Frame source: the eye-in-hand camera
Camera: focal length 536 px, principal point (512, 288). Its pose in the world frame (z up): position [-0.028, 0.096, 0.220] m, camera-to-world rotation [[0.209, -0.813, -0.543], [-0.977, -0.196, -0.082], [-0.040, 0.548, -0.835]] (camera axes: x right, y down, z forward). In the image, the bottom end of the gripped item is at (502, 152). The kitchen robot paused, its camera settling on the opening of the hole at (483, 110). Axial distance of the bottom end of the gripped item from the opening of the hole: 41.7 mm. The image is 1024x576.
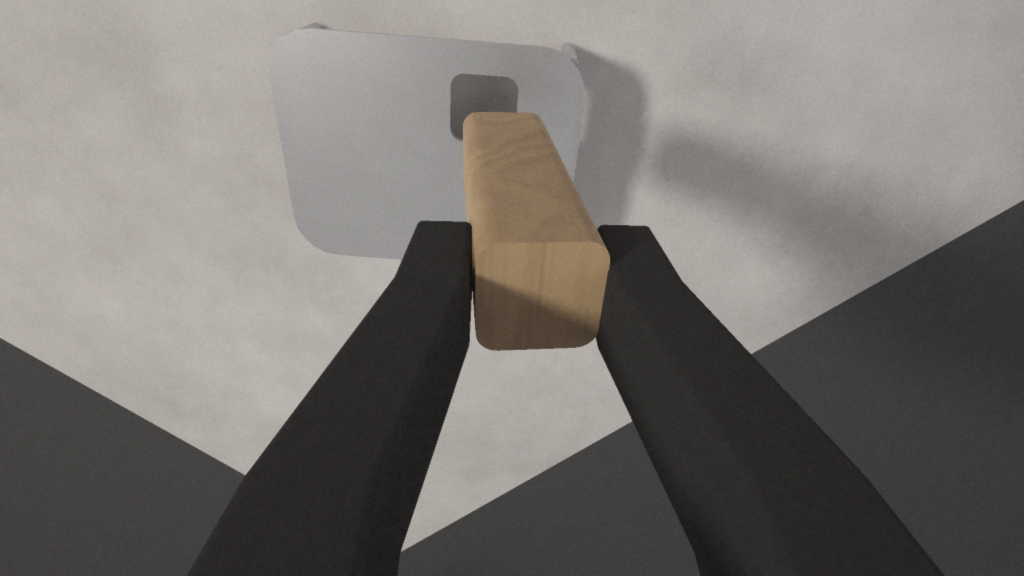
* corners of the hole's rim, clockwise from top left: (450, 72), (519, 77), (514, 145), (450, 140)
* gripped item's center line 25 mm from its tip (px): (512, 188)
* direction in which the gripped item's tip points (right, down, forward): [-0.10, -0.56, 0.82]
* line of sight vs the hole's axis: 16°
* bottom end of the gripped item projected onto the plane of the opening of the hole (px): (509, 110)
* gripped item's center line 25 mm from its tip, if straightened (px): (496, 187)
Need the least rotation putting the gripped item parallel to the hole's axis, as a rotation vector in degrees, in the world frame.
[-8, -1, 0]
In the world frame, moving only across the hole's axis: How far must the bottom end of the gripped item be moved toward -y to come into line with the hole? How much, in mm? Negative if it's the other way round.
-8.6
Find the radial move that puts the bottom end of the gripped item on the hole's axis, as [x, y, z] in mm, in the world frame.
[-1.7, 8.6, 0.0]
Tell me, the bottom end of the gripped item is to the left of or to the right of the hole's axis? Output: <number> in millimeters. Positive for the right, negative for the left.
8.6
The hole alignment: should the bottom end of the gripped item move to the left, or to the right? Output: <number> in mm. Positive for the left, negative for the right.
8.6
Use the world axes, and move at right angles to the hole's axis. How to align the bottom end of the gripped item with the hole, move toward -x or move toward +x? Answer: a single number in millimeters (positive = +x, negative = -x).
-1.7
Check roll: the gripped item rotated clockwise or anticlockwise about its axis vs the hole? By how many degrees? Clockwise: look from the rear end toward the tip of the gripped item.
1° anticlockwise
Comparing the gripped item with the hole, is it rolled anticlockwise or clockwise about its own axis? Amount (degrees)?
1° anticlockwise
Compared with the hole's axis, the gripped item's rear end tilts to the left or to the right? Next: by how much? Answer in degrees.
8° right
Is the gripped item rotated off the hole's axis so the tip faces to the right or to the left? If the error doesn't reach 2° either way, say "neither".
left
